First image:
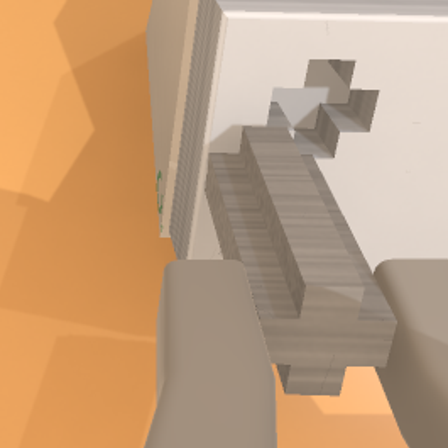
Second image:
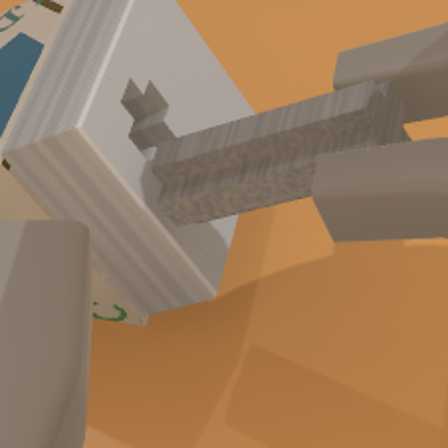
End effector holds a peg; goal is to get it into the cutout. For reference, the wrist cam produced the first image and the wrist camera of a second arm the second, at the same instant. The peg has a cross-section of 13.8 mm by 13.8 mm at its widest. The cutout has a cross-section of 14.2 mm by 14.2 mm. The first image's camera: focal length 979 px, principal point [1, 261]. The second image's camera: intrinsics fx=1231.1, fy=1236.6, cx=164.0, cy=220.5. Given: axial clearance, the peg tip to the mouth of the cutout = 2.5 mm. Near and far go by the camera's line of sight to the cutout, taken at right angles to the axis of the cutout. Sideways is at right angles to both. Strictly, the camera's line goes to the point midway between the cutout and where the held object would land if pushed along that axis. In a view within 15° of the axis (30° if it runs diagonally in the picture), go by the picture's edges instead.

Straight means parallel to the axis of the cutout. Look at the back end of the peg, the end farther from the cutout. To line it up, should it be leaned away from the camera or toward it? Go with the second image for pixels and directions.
Away

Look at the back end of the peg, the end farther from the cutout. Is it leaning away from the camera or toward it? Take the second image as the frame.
Toward it

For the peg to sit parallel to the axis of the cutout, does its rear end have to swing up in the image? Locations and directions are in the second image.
Yes

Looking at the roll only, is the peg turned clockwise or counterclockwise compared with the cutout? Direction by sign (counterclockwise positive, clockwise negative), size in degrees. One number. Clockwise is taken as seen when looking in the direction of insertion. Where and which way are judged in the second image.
1.4

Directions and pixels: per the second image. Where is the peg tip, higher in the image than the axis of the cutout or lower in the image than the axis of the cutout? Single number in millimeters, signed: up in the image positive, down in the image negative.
-11.3

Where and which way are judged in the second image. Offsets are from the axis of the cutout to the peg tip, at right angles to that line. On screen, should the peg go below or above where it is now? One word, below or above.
above
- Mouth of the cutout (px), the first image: [321, 110]
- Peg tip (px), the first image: [257, 173]
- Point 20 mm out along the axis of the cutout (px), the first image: [369, 178]
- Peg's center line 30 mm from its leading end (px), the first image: [305, 296]
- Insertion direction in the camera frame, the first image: [0.00, -0.53, 0.85]
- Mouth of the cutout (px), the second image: [149, 120]
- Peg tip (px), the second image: [177, 184]
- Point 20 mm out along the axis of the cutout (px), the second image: [252, 84]
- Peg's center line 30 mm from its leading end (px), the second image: [339, 140]
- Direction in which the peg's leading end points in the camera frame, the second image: [-0.80, 0.20, 0.57]
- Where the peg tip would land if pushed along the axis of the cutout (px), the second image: [165, 187]
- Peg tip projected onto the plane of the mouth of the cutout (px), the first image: [253, 164]

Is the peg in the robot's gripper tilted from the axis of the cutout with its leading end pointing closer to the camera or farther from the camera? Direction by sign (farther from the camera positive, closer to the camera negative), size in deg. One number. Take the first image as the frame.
1.5

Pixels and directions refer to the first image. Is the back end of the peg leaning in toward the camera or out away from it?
toward

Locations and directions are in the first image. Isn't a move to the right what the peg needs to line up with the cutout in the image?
Yes

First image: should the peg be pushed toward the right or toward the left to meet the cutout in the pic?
toward the right
